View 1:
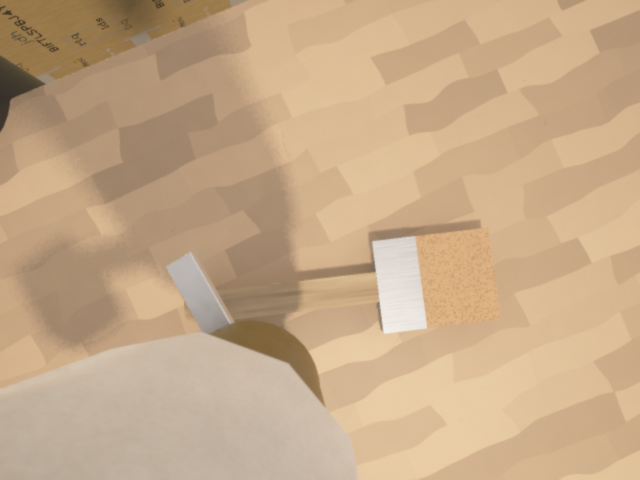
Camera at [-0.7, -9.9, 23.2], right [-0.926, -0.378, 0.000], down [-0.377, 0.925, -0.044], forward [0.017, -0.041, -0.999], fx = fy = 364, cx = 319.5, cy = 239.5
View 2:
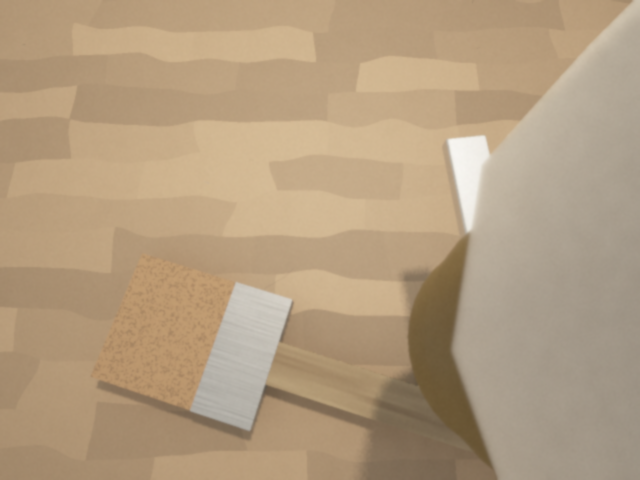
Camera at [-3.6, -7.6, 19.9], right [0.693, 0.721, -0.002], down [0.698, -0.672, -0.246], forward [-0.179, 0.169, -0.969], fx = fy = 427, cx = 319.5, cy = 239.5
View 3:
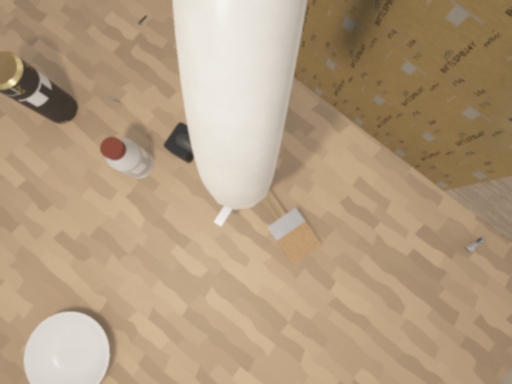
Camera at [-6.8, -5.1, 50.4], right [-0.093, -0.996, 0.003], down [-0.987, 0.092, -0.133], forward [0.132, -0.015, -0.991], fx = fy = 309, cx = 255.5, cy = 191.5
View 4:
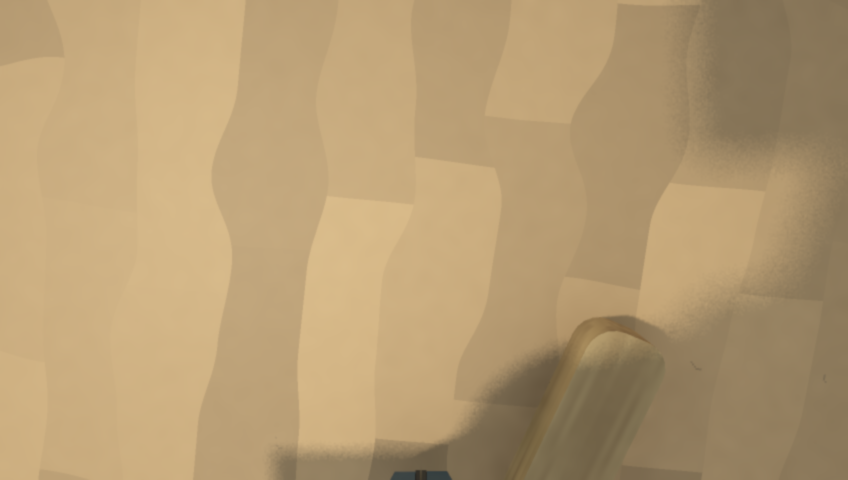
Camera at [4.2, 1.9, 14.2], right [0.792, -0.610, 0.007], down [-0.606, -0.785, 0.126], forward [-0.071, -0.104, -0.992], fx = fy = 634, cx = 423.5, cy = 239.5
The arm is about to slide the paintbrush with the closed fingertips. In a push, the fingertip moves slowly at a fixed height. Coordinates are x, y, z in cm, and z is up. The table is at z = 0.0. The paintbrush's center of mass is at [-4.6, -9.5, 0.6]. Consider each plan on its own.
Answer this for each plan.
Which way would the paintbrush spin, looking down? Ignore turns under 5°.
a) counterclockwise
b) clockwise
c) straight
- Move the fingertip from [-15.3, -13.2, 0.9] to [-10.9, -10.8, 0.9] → c
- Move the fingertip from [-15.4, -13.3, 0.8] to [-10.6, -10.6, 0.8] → c
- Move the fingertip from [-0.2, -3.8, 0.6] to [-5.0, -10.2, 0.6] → b
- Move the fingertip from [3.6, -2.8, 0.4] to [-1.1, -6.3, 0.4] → c
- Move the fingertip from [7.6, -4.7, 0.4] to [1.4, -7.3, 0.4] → c
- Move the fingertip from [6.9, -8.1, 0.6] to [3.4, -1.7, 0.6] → a
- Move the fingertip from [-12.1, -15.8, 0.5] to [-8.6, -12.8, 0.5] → c
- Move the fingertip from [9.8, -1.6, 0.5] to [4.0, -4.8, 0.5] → c
